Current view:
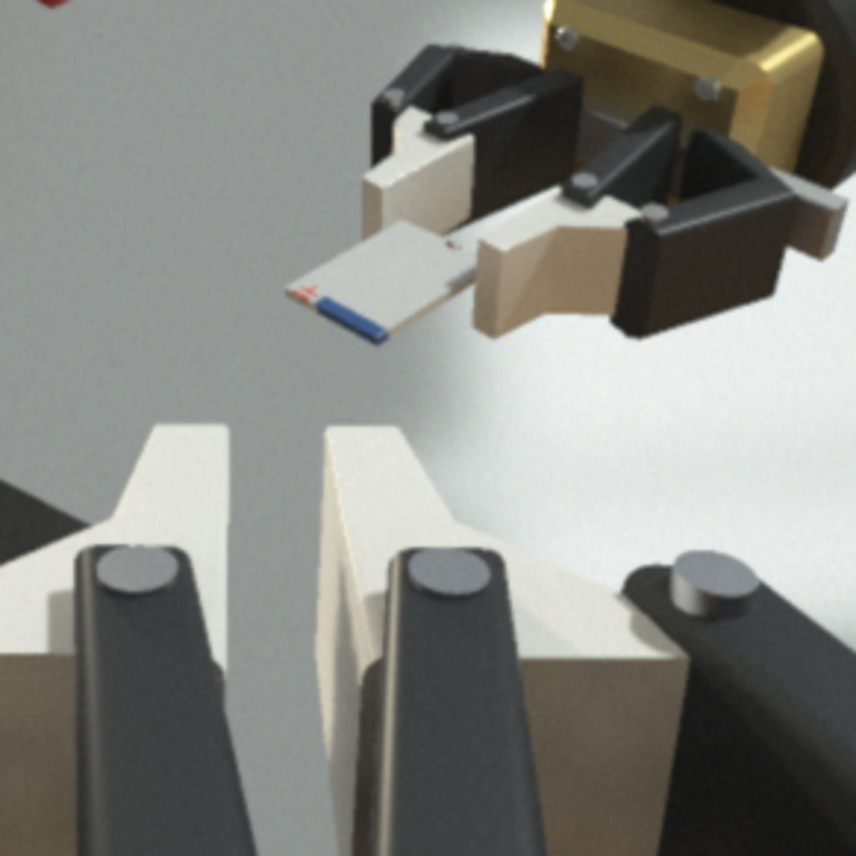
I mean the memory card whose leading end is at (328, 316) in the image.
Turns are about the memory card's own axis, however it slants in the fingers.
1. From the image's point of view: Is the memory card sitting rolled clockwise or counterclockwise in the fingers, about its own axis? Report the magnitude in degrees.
counterclockwise, 5°
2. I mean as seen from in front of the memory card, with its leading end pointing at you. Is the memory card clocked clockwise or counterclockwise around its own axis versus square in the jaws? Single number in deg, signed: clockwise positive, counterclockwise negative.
-5
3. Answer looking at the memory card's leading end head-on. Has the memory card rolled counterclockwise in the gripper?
yes
